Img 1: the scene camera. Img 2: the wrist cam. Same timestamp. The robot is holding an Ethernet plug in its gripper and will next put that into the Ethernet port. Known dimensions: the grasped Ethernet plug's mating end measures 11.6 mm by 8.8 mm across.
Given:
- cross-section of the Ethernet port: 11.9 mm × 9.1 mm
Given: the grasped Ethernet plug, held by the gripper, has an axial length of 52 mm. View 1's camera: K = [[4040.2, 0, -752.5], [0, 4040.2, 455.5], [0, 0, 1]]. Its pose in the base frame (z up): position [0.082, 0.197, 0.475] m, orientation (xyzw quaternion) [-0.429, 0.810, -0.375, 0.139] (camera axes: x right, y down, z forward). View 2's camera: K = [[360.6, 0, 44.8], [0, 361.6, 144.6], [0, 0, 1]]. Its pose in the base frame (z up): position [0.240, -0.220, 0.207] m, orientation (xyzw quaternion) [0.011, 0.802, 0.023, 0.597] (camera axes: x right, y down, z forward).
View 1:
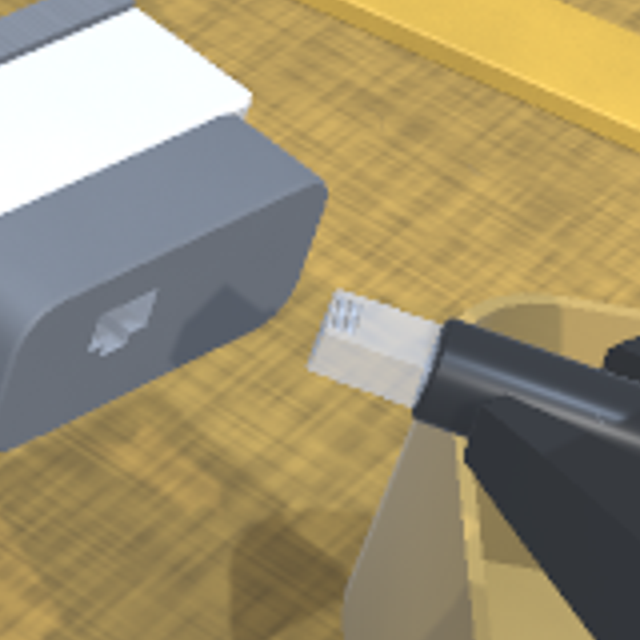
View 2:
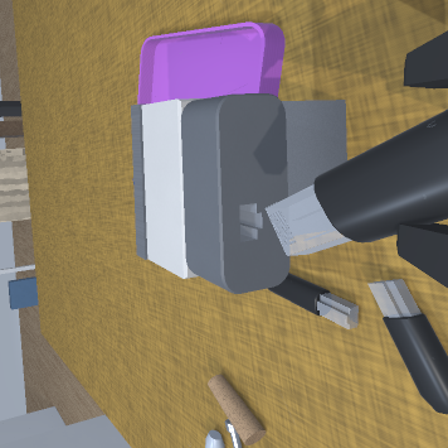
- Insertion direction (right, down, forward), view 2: [-0.29, -0.01, 0.96]
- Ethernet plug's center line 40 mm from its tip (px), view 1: (609, 431)
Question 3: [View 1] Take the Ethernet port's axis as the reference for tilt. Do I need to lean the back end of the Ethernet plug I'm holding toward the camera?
Yes.
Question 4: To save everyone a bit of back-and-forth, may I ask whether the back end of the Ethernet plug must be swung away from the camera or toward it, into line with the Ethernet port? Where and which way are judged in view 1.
Toward
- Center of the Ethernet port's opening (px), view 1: (123, 320)
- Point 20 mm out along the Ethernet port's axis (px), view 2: (308, 238)
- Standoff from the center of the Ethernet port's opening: 27.0 mm
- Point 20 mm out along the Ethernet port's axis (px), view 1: (225, 402)
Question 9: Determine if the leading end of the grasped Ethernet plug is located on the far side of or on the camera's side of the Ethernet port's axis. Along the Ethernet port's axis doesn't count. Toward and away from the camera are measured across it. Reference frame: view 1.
Camera's side
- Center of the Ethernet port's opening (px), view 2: (248, 222)
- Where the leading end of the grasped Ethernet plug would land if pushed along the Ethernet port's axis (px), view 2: (205, 210)
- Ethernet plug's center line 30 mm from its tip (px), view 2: (423, 175)
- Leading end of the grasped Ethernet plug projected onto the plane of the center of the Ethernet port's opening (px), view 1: (179, 218)
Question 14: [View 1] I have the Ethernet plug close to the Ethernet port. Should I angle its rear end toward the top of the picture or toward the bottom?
Bottom
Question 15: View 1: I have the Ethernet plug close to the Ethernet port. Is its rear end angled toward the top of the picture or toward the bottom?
Top
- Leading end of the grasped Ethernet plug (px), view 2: (285, 231)
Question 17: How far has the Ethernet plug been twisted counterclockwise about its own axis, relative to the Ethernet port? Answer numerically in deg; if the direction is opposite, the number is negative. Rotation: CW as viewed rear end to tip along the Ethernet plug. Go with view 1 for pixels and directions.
-5
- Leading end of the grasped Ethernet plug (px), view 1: (322, 328)
